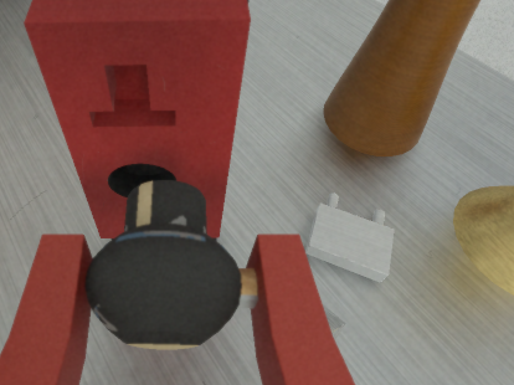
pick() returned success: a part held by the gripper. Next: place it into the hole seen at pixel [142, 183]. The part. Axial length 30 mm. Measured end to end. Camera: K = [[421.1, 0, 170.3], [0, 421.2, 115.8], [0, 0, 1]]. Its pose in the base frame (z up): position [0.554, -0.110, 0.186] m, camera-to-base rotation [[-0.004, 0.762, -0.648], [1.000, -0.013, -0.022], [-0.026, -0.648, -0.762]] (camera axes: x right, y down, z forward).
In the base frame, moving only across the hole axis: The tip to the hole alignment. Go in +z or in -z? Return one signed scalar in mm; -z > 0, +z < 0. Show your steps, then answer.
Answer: Move right ≈ -6.5 mm, along [0.00, 1.00, -0.08]
Move away from the camera ≈ 22.5 mm, along [0.00, -0.08, -1.00]
z: -6.5 × -0.08 + 22.5 × -1.0 = -22.0 mm
So: 22.0
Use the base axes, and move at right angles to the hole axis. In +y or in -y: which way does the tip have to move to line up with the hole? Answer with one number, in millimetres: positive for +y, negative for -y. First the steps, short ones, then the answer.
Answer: Move right ≈ -6.5 mm, along [0.00, 1.00, -0.08]
Move away from the camera ≈ 22.5 mm, along [0.00, -0.08, -1.00]
y: -6.5 × 1.0 + 22.5 × -0.08 = -8.3 mm
So: -8.3
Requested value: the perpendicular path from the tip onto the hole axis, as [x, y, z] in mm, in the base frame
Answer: [0.0, -8.2, -22.0]
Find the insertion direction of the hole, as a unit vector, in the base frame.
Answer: [-1.00, 0.00, 0.00]
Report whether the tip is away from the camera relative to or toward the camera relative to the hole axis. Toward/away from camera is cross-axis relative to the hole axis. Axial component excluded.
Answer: Toward
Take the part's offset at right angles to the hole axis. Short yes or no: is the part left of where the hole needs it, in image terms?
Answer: No
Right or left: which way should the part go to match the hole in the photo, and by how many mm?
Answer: Left, 6.5 mm
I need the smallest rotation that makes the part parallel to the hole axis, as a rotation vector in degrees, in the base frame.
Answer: [0, -1, 1]
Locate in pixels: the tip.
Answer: [166, 199]
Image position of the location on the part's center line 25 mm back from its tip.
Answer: [163, 313]
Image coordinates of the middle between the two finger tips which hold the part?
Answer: [170, 252]
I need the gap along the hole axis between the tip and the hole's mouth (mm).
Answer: 17.9 mm
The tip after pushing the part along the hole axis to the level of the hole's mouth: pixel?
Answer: [167, 138]
